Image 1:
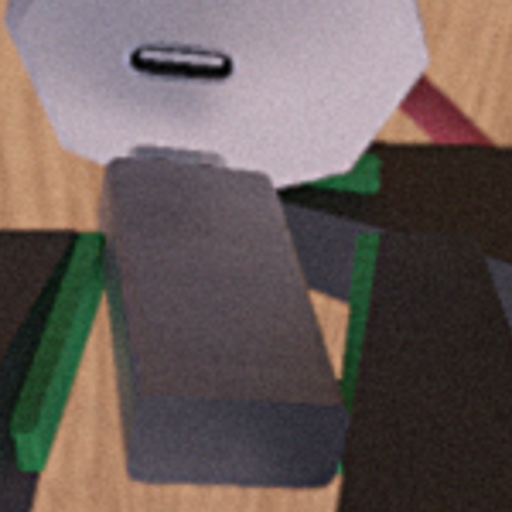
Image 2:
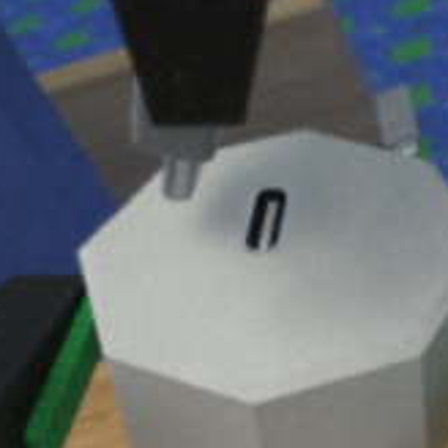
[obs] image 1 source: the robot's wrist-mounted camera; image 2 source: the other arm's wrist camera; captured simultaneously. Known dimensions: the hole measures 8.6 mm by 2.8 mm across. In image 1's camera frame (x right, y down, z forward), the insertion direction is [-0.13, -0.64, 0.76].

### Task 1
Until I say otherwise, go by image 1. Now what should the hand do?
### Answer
Swing the held piece's rear end 6 degrees left and 13 degrees to the far side, pivoting on its tip. Roll it 5 degrees counterclockwise, as seen from its rear end. Shift the held piece 6.2 mm to the near side. Then push it straight in.
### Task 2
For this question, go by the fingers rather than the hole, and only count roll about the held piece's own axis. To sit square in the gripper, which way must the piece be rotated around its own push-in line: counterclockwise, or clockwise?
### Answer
It must be rotated counterclockwise, by 13 degrees.
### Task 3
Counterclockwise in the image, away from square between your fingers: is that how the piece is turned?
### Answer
No
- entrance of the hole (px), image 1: (182, 63)
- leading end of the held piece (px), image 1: (176, 160)
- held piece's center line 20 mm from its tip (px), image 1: (202, 276)
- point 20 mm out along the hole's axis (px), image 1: (177, 217)
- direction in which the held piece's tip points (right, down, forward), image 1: [-0.27, -0.45, 0.85]
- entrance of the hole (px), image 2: (266, 218)
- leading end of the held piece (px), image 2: (186, 170)
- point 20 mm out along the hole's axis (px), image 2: (236, 16)
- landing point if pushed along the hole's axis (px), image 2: (195, 219)
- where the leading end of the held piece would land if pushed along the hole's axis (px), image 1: (177, 122)
